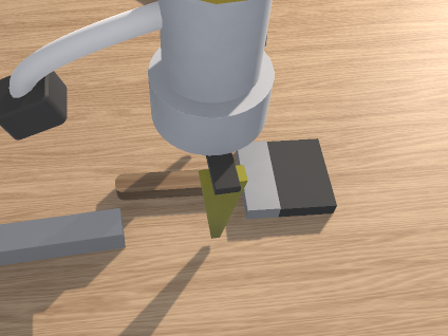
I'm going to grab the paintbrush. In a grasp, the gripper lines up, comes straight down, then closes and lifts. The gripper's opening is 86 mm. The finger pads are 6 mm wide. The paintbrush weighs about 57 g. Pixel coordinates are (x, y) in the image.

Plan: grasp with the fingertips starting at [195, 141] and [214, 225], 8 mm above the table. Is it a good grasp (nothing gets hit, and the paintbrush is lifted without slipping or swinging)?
Yes.
